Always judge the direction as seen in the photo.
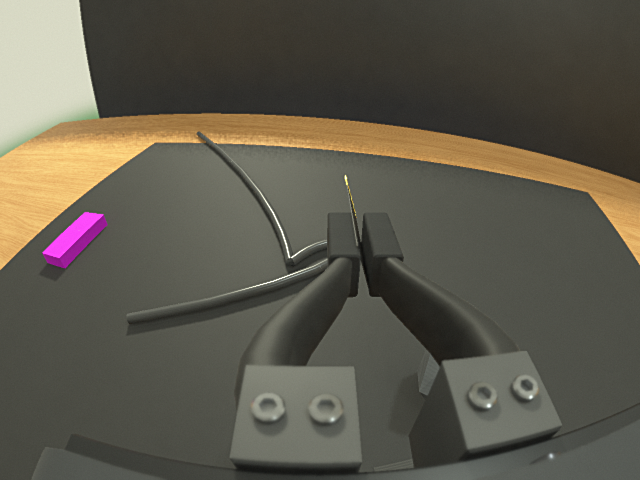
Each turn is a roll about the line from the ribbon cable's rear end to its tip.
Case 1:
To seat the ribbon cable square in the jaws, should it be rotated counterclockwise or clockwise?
Clockwise
